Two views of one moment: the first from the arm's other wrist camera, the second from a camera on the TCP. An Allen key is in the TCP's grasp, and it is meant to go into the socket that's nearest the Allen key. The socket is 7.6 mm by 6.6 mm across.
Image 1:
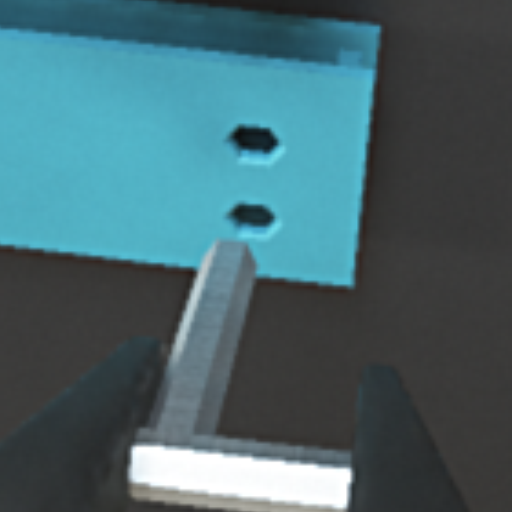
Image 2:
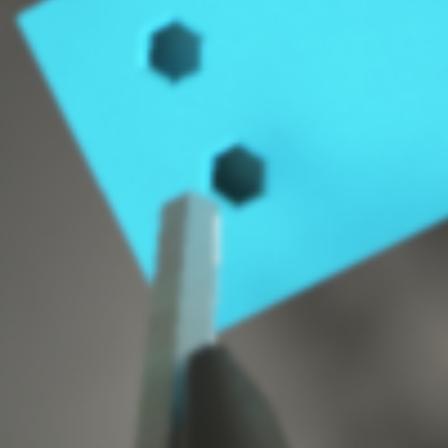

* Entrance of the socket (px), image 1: [254, 145]
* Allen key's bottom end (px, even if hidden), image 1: [231, 260]
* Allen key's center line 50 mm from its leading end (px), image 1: [170, 466]
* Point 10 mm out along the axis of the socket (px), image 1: [243, 201]
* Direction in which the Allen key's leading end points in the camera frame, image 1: [0.00, -0.36, 0.93]
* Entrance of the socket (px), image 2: [234, 175]
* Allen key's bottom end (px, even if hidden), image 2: [190, 216]
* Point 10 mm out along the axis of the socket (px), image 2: [211, 182]
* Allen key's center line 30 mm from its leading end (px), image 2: [177, 385]
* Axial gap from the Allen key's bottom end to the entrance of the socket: 22 mm
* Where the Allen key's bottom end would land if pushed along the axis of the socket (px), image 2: [244, 195]
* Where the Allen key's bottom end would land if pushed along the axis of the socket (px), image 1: [255, 132]
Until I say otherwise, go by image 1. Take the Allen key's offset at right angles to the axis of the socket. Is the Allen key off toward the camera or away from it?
toward
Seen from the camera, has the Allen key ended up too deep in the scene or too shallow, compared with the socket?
Too shallow
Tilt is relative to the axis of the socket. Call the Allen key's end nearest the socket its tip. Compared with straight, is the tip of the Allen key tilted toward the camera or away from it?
The tip is tilted 28° away from the camera.
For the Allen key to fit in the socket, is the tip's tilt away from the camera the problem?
Yes
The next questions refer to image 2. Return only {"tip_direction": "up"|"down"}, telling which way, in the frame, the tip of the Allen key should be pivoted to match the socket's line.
{"tip_direction": "down"}
